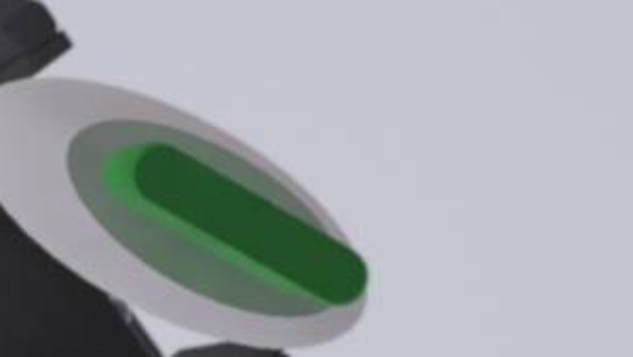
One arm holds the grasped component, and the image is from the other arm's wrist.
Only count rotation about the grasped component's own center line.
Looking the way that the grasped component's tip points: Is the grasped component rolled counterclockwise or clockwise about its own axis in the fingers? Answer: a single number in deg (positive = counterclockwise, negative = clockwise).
-25
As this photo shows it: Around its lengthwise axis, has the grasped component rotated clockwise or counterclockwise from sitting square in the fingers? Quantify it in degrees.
25 degrees counterclockwise
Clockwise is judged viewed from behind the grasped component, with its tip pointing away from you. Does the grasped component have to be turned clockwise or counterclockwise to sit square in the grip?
counterclockwise
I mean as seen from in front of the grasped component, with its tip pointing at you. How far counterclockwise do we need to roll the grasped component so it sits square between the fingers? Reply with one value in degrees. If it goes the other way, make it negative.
-25
